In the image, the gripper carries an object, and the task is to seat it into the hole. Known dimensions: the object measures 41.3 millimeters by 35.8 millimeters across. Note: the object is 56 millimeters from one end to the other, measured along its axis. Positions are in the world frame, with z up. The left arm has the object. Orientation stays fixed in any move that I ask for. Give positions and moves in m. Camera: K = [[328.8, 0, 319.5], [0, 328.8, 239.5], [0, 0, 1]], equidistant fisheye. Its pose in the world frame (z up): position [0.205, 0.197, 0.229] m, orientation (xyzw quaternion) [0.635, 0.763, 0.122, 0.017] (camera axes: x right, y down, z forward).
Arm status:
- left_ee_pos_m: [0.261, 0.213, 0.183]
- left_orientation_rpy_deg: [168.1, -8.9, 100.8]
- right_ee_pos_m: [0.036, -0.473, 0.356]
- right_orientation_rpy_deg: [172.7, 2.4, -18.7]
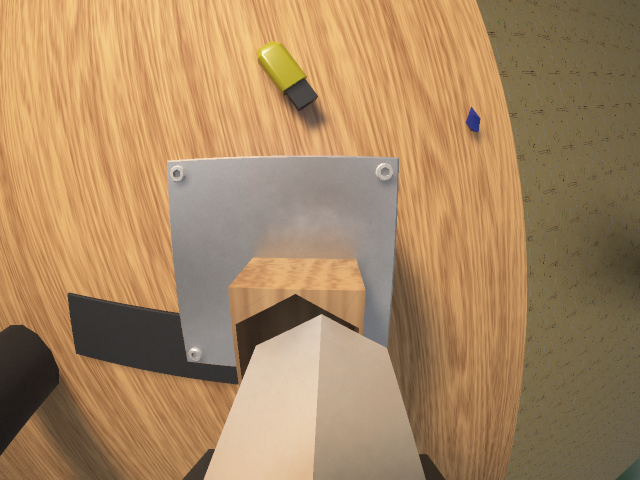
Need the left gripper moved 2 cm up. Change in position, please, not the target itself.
[0.000, 0.000, 0.020]
